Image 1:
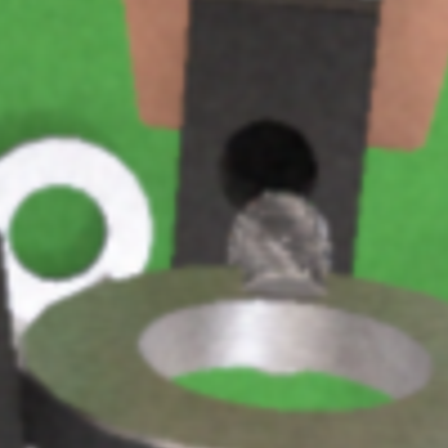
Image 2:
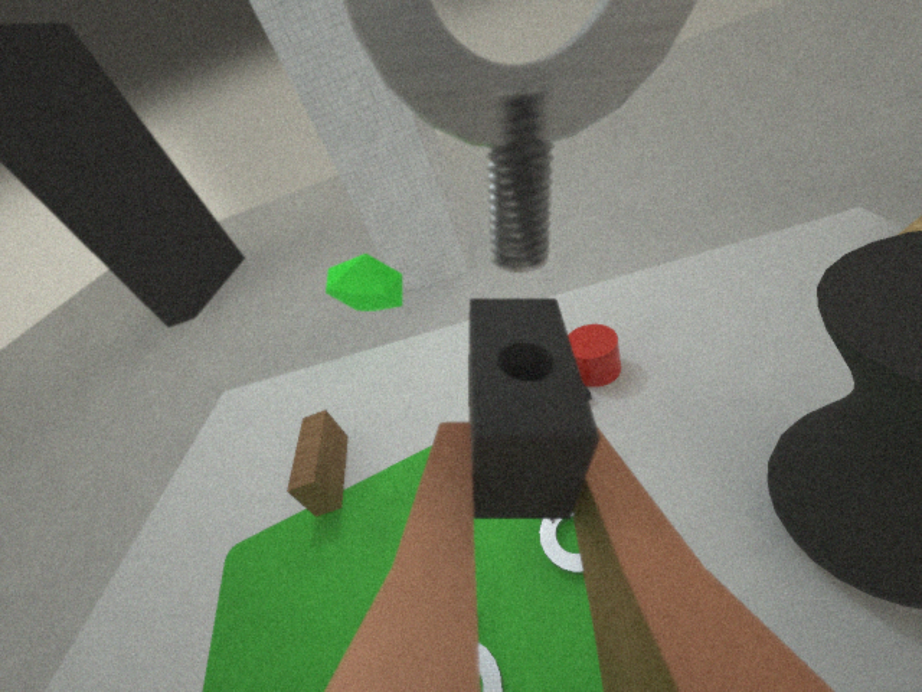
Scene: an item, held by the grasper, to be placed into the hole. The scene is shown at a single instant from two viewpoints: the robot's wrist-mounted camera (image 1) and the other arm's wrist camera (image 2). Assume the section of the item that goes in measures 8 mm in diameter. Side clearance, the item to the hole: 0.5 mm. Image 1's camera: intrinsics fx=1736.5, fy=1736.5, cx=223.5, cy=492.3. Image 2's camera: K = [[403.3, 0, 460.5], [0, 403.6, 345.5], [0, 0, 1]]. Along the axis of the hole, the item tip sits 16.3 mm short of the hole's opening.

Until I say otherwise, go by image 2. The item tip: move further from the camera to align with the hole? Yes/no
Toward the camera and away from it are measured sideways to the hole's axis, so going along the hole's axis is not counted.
no
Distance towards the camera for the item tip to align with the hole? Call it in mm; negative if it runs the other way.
2.2
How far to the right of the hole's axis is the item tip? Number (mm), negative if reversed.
-2.7
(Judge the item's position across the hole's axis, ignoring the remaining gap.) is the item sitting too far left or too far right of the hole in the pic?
too far left
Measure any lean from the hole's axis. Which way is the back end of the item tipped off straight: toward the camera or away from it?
The back end is tipped away from the camera.
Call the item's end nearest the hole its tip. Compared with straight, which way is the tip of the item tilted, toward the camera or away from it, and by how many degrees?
Toward the camera, 5°
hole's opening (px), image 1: x=267, y=170
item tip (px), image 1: x=278, y=238
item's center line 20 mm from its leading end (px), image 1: x=281, y=324
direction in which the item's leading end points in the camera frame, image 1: [0.02, -0.44, 0.90]
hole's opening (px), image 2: x=525, y=360
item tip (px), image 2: x=519, y=260
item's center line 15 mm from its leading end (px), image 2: x=519, y=138
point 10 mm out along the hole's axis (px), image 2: x=533, y=309
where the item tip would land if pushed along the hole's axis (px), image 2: x=509, y=349
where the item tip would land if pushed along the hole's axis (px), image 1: x=290, y=201
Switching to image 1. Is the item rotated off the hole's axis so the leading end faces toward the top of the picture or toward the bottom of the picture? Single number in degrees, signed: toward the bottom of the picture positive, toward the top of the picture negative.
-6
